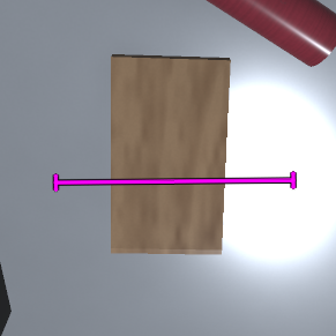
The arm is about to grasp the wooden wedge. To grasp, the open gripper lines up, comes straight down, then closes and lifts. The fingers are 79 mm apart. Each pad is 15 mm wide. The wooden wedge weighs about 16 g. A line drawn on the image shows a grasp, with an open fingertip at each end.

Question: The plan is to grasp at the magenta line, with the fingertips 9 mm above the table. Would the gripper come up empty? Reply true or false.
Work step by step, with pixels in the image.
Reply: Open fingertips: (55, 182) and (293, 180)
Way in: clear.
The fingers overlap it by 8 mm from their tips.
Width at the pads: 36 mm
Once gripped, the pads press on it head-on.
Weight: about 16 g
Center of mass: (168, 173), 2 mm horizontally from the middle of where it's gripped
The pads can hold that.
Answer: false
